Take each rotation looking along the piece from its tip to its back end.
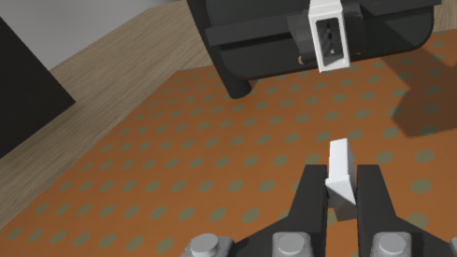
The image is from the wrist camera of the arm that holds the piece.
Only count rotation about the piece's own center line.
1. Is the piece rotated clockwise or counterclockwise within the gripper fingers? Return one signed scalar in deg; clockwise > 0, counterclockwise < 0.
13
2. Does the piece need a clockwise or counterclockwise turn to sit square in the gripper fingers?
counterclockwise
